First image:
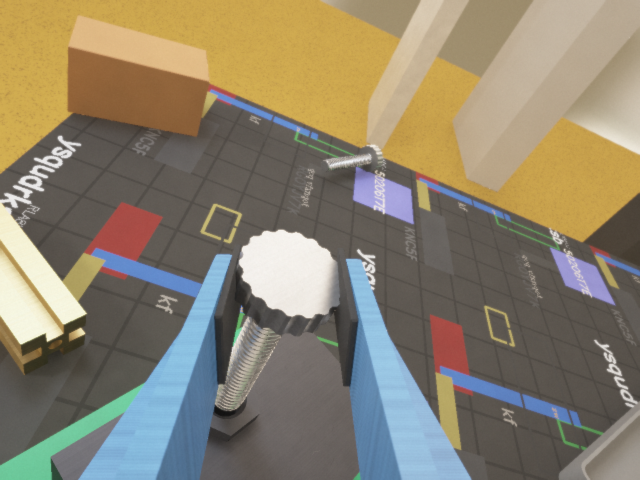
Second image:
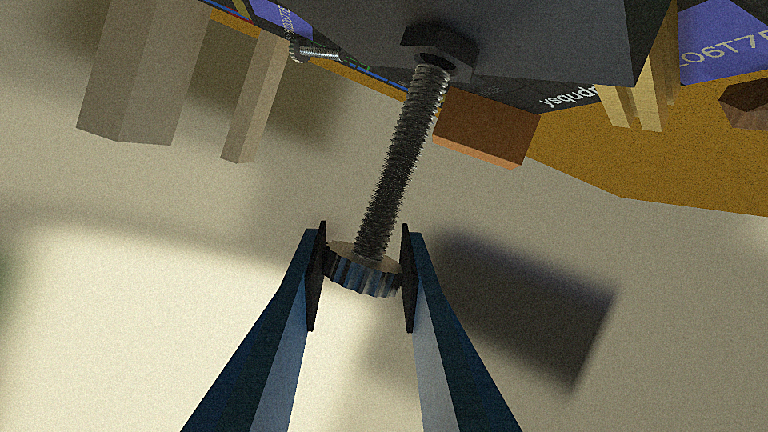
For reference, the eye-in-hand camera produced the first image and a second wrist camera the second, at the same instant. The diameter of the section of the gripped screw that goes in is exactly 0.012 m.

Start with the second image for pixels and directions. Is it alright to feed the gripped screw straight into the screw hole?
Yes. It's lined up and straight, so push it straight in.
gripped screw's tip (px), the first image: x=227, y=395
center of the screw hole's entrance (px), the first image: x=226, y=398
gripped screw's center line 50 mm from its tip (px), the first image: x=268, y=320
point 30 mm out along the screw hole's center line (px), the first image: x=248, y=357
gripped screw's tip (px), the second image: x=433, y=70
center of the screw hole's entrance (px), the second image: x=436, y=65
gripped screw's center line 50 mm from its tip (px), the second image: x=381, y=215
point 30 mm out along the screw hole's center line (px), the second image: x=403, y=153
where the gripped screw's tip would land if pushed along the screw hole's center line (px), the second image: x=435, y=65
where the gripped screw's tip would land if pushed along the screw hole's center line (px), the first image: x=226, y=397
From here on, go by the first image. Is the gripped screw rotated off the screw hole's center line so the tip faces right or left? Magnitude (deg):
0°
